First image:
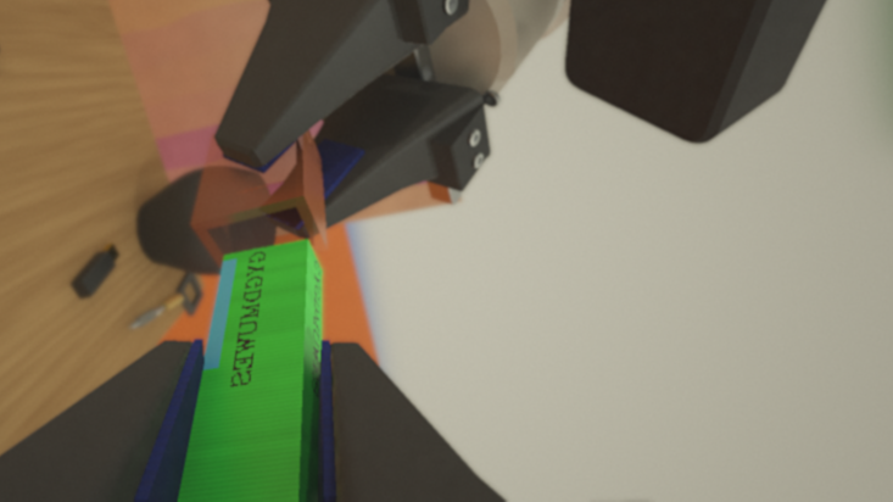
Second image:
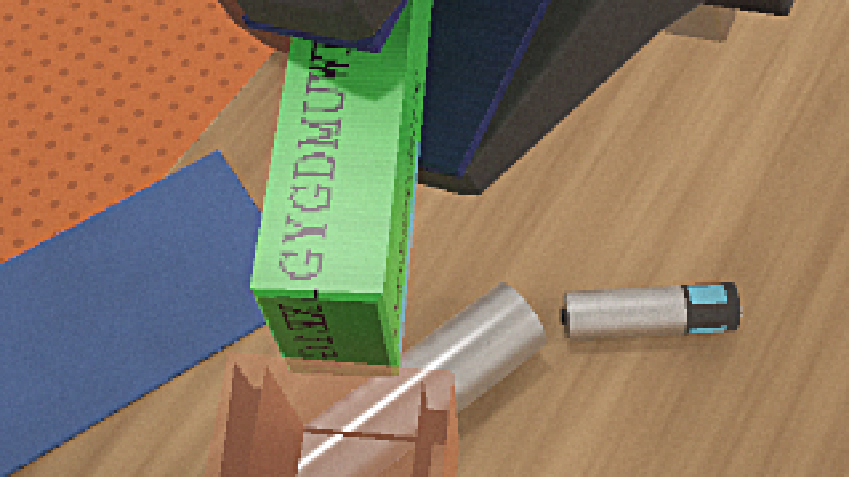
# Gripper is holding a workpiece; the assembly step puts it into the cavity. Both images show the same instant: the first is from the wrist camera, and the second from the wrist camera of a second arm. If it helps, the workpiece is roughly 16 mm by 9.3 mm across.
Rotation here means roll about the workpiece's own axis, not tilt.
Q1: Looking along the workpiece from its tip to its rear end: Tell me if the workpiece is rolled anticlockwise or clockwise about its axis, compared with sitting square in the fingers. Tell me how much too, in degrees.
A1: clockwise, 18.7°

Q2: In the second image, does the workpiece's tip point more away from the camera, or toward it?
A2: toward

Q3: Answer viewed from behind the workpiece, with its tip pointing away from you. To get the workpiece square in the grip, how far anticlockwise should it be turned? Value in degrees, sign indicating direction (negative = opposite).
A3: -18.7

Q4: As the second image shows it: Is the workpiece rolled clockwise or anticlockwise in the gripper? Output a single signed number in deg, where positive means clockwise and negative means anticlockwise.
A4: 18.7
